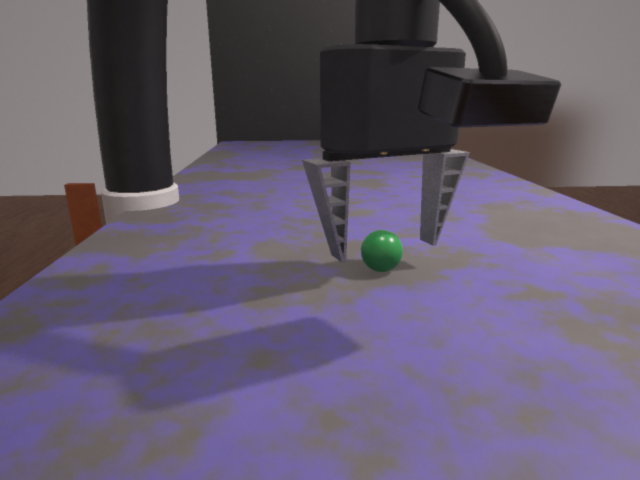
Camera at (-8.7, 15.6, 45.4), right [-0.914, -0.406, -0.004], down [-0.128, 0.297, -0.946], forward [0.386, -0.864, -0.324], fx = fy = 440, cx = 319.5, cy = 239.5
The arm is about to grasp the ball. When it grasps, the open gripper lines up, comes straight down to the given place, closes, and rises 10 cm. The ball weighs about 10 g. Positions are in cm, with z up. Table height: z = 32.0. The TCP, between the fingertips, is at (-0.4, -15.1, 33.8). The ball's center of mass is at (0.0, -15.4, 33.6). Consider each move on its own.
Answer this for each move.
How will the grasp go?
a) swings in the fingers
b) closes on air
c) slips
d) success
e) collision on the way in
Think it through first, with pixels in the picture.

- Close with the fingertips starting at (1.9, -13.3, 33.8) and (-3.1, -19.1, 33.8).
Open fingertips: (348, 253) and (431, 239)
Their height above the table: 1.8 cm
Way in: clear.
The fingers overlap it by 1.4 cm from their tips.
Width at the pads: 3.1 cm
Once gripped, the pads press on it about 10° from head-on.
Weight: about 10 g
Center of mass: (381, 250), 0.1 cm horizontally from the middle of where it's gripped
The pads can hold that.
Answer: d

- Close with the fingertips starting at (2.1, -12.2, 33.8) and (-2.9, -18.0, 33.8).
Open fingertips: (340, 258) and (426, 242)
Their height above the table: 1.8 cm
Way in: clear.
The fingers overlap it by 1.4 cm from their tips.
Width at the pads: 3.1 cm
Once gripped, the pads press on it about 10° from head-on.
Weight: about 10 g
Center of mass: (381, 250), 0.5 cm horizontally from the middle of where it's gripped
The pads can hold that.
Answer: d

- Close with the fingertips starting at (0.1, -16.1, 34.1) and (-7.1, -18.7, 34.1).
Open fingertips: (382, 242) and (482, 244)
Their height above the table: 2.1 cm
Way in: a finger hits the ball at (382, 231).
Answer: e
